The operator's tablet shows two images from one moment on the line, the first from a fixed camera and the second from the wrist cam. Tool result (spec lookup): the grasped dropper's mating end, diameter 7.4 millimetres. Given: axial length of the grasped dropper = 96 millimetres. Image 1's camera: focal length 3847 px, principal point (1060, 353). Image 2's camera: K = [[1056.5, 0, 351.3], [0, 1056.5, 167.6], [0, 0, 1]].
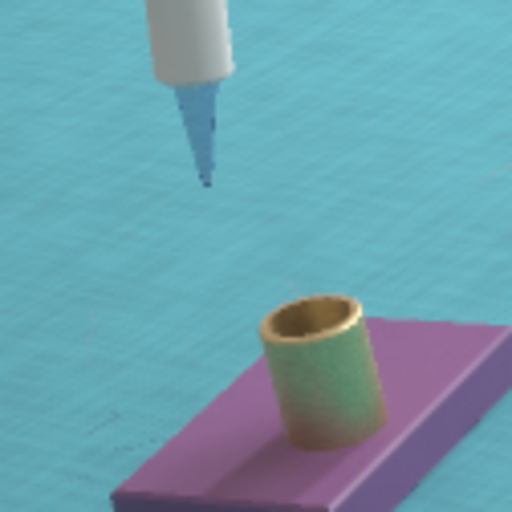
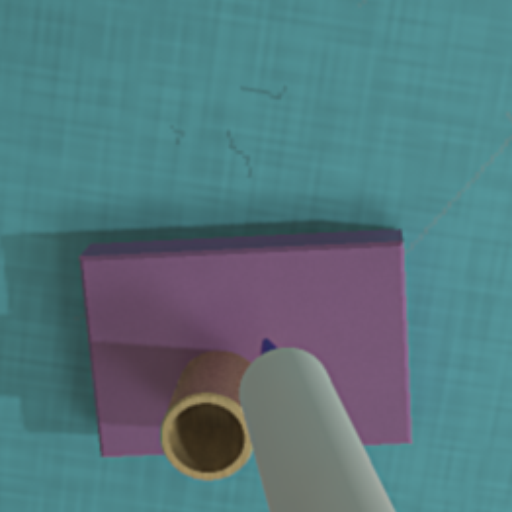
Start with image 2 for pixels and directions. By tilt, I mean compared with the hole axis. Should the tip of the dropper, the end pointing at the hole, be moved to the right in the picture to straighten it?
Yes

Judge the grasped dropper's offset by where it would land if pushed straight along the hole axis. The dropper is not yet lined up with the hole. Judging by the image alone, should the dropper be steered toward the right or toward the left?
Toward the left

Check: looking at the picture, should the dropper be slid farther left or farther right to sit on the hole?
Farther left

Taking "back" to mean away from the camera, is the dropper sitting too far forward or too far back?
too far forward

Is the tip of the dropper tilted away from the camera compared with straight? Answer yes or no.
yes

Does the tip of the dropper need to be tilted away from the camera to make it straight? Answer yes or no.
no

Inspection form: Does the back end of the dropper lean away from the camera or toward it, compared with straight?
The back end leans 3° toward the camera.
